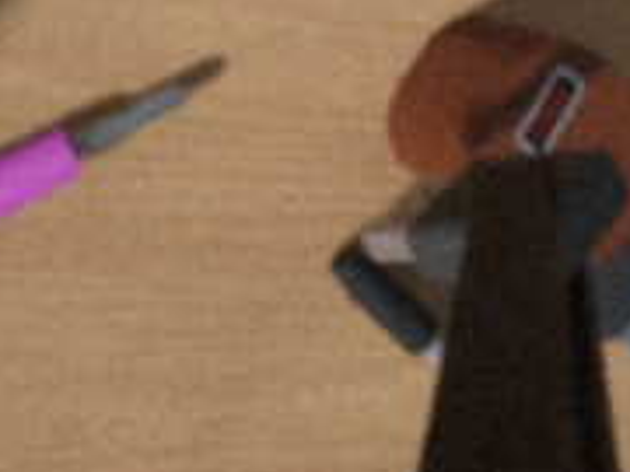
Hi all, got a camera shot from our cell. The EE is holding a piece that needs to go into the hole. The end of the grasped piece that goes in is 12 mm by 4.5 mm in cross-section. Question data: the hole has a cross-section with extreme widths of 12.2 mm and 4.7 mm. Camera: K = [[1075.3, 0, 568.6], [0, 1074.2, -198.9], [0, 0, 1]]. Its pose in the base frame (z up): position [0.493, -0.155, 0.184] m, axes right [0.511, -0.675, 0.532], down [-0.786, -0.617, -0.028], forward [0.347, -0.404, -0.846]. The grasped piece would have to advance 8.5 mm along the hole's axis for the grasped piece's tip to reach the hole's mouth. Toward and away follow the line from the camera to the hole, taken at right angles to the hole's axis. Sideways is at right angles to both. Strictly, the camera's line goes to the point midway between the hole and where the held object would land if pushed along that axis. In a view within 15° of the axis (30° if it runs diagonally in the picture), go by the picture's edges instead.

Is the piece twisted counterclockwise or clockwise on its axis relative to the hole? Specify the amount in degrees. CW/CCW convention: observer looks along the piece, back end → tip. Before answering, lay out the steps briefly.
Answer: Across its tip, its midline runs from (388, 205) to (402, 233)
Matched to the hole, that would run from (384, 212) to (406, 226)
So it's rolled about 28° clockwise
So: clockwise, 28°
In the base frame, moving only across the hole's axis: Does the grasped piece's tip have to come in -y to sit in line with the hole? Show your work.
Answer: Move down in the image ≈ -24.3 mm, along [-1.00, -0.07, 0.00]
Move away from the camera ≈ 20.8 mm, along [0.07, -1.00, 0.00]
y: -24.3 × -0.07 + 20.8 × -1.0 = -19.1 mm
So: yes
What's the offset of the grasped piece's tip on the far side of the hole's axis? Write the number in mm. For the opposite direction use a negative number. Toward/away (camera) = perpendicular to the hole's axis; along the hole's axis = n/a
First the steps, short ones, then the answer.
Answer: Tip at (395, 219), hole at (550, 111)
Gap along the axis ≈ 8.5 mm
Pushed straight in, it lands at (372, 202)
Its miss has a component of 115.3 px towards the camera
Scale that way ≈ 5.54 px/mm
Offset = 115.3 / 5.54 = 20.8 mm
So: -20.8
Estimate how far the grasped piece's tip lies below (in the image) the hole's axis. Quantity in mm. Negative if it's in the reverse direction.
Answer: 24.3
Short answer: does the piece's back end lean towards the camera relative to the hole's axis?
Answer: no
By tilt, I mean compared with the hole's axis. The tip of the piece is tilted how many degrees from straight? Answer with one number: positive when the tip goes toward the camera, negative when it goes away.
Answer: +6°
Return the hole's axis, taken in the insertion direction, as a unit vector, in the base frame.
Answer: [0.00, 0.00, -1.00]
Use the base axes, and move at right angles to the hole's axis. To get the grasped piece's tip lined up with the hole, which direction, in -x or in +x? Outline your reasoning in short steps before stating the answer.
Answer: Move down in the image ≈ -24.3 mm, along [-1.00, -0.07, 0.00]
Move away from the camera ≈ 20.8 mm, along [0.07, -1.00, 0.00]
x: -24.3 × -1.0 + 20.8 × 0.07 = 25.8 mm
So: +x
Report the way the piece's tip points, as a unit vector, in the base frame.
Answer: [-0.37, 0.08, -0.93]
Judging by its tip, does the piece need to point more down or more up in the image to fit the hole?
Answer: up
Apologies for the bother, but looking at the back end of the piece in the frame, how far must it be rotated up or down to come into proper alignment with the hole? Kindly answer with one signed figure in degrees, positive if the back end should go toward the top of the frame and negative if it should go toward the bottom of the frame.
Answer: -21°
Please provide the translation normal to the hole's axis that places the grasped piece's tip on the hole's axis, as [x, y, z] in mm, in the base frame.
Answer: [25.8, -19.0, 0.0]
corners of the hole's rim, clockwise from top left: (560, 71), (579, 86), (541, 152), (521, 138)
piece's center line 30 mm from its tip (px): (549, 212)
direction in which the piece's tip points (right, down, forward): [-0.73, 0.27, 0.62]
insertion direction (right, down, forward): [-0.53, 0.03, 0.85]
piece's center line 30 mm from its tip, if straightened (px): (496, 296)
